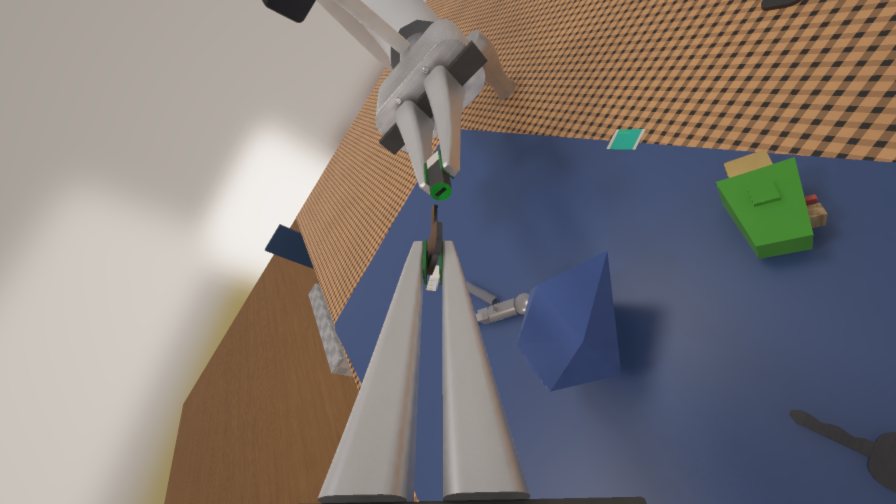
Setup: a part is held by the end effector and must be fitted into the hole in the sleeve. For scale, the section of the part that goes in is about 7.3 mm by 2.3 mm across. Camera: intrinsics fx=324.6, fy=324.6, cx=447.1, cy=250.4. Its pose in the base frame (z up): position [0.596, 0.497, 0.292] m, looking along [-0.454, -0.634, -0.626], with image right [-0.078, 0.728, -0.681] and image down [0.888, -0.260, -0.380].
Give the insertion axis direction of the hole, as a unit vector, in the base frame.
[-0.95, -0.31, -0.08]
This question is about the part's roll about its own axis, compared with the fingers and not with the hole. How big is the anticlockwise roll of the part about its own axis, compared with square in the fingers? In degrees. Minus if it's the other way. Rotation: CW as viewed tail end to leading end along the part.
-17
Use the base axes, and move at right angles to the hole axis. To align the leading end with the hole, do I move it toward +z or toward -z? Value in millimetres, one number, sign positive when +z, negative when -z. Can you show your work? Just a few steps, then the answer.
Move to the right ≈ 5.0 mm, along [-0.19, 0.75, -0.64]
Move away from the viewer ≈ -9.0 mm, along [0.25, -0.59, -0.77]
z: 5.0 × -0.64 + -9.0 × -0.77 = 3.7 mm
Final answer: +3.7
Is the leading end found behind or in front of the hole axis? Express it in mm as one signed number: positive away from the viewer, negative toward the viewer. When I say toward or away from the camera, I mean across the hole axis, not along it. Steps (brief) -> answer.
Leading end at [434, 206], hole at [440, 191]
Gap along the axis ≈ 2.2 mm
Pushed straight in, it lands at [434, 204]
Its miss has a component of 11.7 px away from the viewer
Scale that way ≈ 1.3 px/mm
Offset = 11.7 / 1.3 = 9.0 mm
Final answer: +9.0
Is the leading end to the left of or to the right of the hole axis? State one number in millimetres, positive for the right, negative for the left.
-5.0
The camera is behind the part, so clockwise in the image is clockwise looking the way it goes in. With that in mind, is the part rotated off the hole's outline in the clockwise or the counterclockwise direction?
It's rotated off in the counterclockwise direction.
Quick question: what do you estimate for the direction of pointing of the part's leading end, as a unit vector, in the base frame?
[-0.93, -0.31, -0.20]
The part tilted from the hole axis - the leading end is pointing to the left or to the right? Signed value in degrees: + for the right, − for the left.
+4
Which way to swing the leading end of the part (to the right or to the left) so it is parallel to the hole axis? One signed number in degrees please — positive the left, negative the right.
+4
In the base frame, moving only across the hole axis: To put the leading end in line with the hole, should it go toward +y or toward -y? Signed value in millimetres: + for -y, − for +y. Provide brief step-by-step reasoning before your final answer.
Move to the right ≈ 5.0 mm, along [-0.19, 0.75, -0.64]
Move away from the viewer ≈ -9.0 mm, along [0.25, -0.59, -0.77]
y: 5.0 × 0.75 + -9.0 × -0.59 = 9.1 mm
Final answer: -9.1
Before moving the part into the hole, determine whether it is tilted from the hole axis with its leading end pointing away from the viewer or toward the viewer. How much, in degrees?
6 degrees away
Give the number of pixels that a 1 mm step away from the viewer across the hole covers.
1.3
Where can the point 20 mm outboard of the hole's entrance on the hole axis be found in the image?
[443, 213]
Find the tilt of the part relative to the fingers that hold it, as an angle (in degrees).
0
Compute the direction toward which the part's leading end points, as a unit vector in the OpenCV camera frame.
[-0.02, -0.67, 0.74]
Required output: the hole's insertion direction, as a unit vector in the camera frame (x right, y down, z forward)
[-0.10, -0.73, 0.67]
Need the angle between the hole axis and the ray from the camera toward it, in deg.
37
